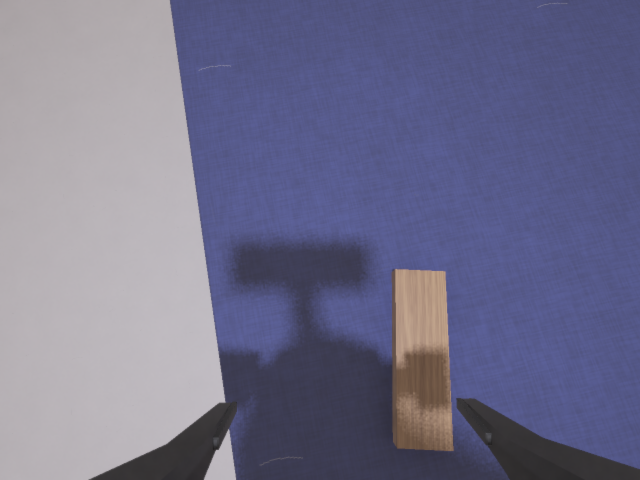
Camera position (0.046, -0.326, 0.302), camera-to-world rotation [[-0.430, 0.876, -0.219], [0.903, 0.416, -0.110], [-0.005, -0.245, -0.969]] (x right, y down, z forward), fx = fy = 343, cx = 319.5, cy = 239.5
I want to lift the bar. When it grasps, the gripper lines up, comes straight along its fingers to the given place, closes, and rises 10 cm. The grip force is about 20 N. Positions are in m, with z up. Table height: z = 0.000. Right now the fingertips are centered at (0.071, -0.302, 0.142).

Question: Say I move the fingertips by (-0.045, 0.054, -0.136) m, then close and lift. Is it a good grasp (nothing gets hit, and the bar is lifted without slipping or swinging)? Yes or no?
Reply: Yes
